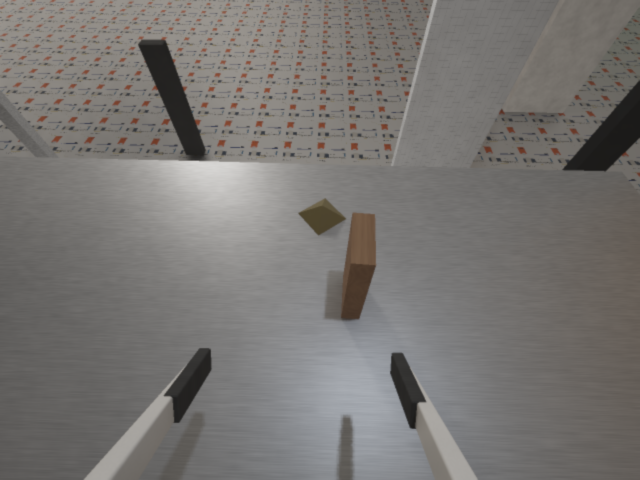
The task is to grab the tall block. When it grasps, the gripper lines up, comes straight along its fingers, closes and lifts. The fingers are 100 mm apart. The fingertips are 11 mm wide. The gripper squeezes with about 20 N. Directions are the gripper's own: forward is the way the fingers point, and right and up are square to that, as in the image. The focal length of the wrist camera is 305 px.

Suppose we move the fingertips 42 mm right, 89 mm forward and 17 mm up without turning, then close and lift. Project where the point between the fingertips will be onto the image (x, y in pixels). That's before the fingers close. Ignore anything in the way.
(358, 283)

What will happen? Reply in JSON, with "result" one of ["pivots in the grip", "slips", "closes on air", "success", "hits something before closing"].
{"result": "success"}
